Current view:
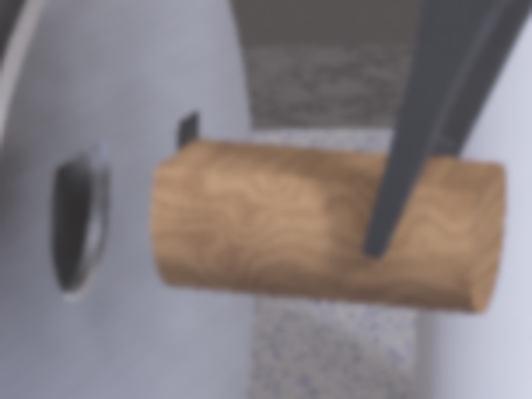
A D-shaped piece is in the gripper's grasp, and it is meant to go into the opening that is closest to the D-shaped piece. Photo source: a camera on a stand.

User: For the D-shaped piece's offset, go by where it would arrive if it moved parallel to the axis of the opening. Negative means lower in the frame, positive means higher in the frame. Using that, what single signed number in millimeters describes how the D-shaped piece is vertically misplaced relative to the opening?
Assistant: +3 mm
